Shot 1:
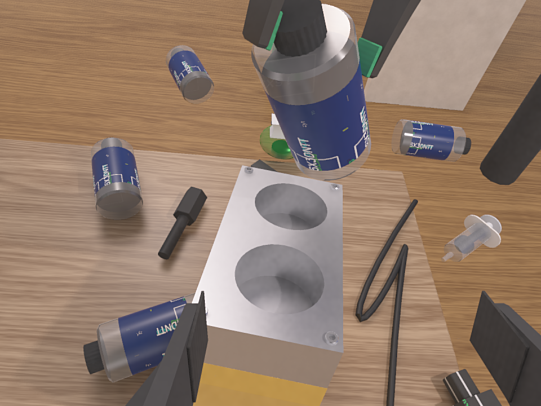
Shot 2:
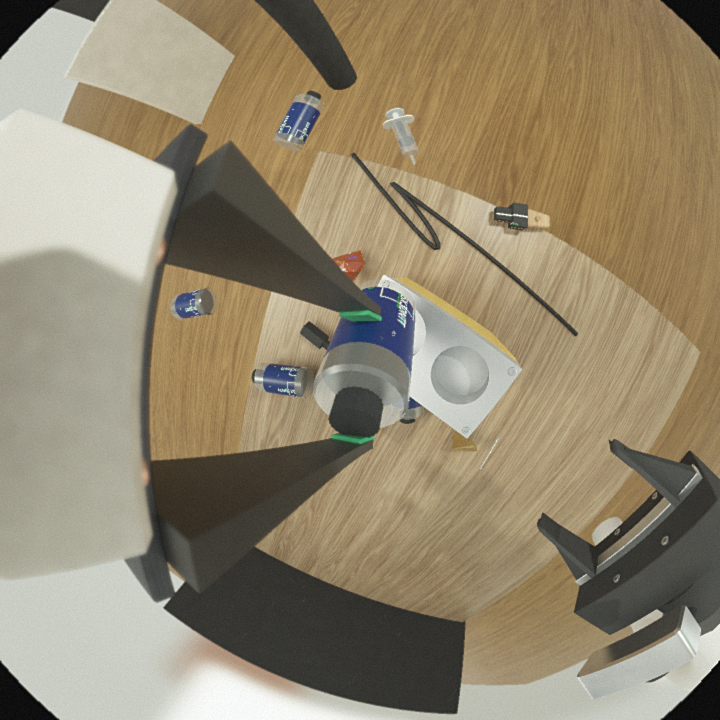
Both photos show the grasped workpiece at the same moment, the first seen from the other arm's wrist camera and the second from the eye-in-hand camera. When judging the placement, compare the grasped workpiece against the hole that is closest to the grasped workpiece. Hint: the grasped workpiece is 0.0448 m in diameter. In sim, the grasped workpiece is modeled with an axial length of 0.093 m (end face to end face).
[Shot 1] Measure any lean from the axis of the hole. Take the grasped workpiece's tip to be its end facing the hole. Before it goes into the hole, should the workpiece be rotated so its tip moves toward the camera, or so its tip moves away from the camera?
It should be rotated so its tip moves toward the camera.
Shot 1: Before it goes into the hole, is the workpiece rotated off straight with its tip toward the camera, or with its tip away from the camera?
It's rotated with its tip away from the camera.
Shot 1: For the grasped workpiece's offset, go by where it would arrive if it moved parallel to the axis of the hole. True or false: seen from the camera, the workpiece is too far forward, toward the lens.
False
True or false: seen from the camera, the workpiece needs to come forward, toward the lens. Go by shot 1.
True
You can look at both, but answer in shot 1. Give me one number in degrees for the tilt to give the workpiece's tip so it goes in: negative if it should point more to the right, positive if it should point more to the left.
+19°
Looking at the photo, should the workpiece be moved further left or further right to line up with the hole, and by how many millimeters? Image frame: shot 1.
Further left, 16 mm
